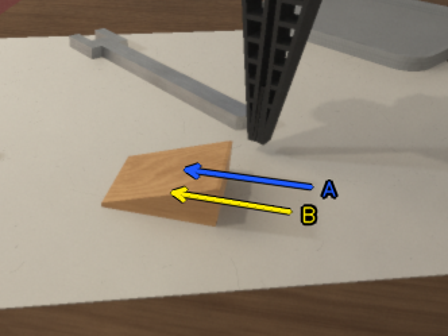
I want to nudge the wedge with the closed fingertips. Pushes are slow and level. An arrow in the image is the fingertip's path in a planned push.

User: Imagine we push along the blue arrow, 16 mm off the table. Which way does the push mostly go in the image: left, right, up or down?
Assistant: left

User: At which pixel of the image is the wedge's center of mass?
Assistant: (182, 180)

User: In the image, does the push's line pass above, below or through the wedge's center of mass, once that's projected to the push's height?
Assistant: Through it

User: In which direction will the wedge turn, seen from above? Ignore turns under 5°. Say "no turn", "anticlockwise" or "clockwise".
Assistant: no turn
